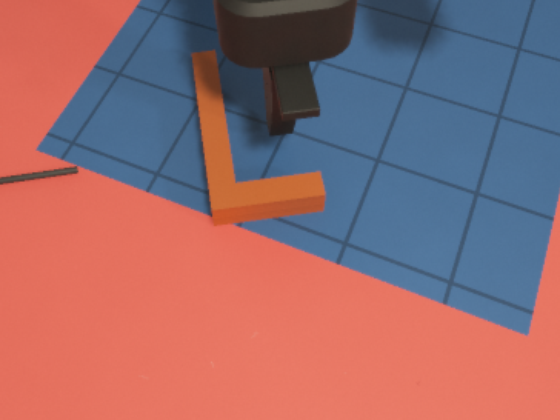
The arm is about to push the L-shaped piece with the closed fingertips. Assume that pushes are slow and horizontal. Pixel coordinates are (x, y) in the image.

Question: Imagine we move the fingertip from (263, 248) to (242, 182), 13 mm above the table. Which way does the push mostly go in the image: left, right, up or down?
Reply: up

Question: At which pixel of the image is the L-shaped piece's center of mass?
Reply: (233, 151)

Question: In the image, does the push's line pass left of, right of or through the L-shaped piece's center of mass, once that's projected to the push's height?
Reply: Through it

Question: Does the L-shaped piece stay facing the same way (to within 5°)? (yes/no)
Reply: yes
